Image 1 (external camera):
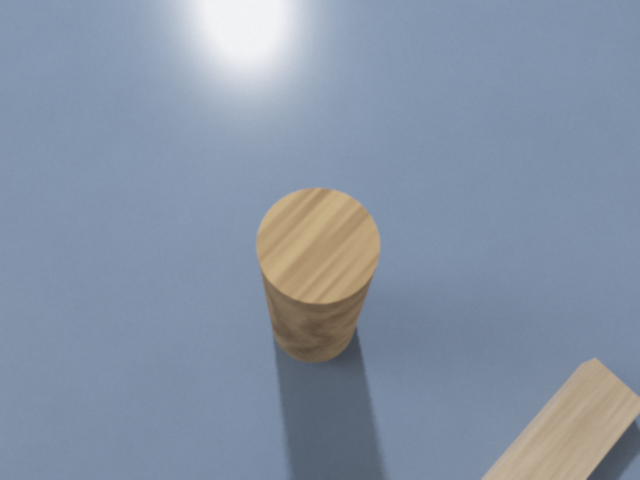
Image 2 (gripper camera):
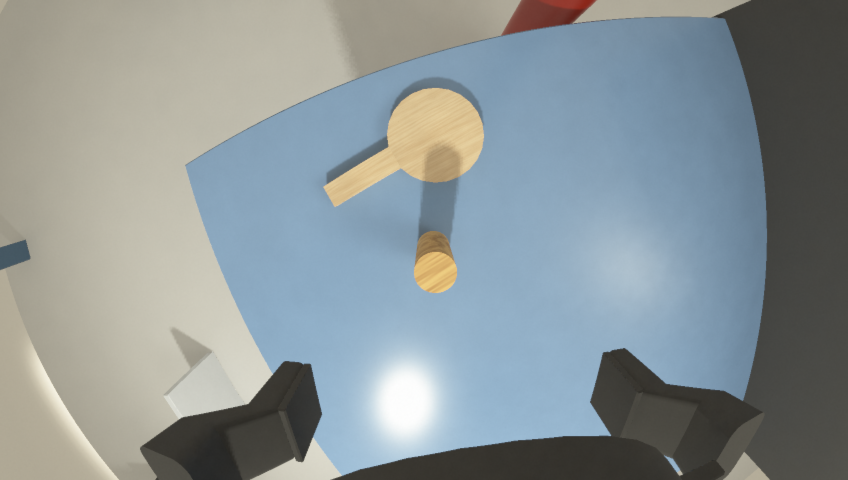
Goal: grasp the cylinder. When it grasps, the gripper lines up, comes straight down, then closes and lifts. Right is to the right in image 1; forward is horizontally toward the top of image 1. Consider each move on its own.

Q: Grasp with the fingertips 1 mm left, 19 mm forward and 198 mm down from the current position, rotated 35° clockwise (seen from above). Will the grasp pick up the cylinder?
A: Yes.

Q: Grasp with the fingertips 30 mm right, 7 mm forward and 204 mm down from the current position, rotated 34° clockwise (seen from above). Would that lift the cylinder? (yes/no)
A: no

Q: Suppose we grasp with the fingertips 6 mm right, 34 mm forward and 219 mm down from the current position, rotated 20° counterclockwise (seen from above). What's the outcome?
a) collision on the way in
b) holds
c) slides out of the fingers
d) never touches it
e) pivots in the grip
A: b

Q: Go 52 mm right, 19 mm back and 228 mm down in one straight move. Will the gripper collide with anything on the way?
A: No.

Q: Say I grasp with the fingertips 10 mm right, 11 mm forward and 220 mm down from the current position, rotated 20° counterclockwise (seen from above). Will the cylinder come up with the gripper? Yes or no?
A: Yes

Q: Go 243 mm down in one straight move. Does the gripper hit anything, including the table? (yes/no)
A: yes

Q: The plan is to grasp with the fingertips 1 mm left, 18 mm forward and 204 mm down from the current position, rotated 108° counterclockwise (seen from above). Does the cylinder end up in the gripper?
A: Yes

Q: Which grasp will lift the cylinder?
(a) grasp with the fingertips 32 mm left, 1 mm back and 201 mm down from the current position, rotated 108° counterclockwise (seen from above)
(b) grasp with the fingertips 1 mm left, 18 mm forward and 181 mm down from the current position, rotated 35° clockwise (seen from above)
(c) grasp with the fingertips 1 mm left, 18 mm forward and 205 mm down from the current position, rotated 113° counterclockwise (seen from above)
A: (c)

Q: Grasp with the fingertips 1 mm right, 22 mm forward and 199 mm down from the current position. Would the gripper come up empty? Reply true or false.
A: false

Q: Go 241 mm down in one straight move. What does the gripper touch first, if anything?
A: The cylinder

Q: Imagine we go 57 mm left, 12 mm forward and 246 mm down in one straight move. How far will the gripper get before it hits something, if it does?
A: About 188 mm
